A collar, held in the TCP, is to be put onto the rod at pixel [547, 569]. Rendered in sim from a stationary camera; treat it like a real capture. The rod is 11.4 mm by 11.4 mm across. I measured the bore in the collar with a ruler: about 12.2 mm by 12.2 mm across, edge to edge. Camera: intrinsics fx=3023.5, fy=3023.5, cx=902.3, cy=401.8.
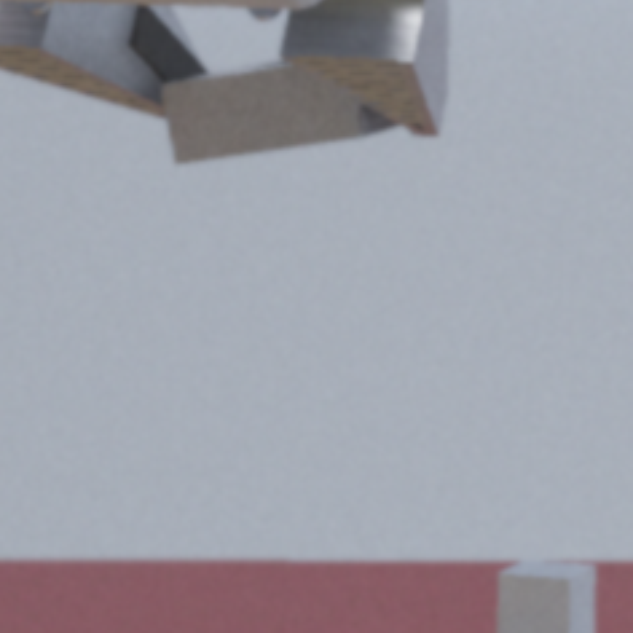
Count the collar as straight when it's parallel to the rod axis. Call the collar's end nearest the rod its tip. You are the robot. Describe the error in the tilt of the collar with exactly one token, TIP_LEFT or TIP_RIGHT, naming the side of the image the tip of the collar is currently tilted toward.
TIP_RIGHT
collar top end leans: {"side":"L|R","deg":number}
{"side":"L","deg":11}
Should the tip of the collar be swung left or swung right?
It should be swung left.
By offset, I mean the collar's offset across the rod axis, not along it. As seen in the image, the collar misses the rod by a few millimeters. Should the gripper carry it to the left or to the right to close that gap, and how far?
To the right, 35.8 mm
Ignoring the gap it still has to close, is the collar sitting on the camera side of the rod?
No
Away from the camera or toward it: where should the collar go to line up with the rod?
Toward it
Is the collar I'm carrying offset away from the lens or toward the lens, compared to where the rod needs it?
It's offset away from the lens.
